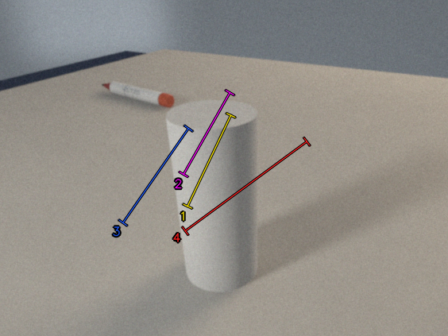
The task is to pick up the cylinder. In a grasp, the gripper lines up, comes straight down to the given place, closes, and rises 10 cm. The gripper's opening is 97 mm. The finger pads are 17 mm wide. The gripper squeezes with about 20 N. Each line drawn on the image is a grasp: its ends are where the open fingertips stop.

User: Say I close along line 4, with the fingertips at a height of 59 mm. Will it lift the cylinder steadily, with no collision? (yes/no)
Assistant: no
